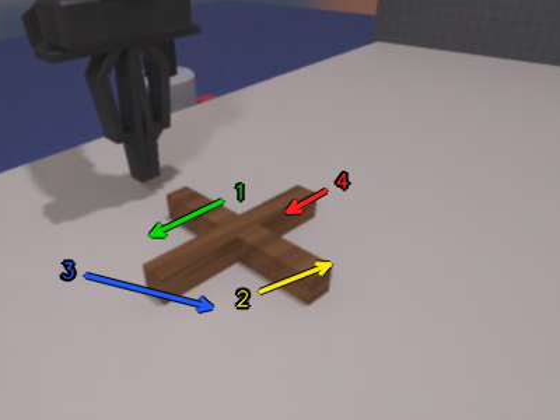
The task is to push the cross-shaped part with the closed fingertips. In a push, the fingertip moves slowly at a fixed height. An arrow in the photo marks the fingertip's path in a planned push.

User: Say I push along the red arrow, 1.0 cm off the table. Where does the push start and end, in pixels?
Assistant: From [325, 191] to [288, 211]

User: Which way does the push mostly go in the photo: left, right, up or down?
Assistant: left

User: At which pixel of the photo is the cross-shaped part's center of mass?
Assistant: [239, 237]

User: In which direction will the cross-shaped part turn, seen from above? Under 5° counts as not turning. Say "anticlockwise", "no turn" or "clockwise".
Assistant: no turn
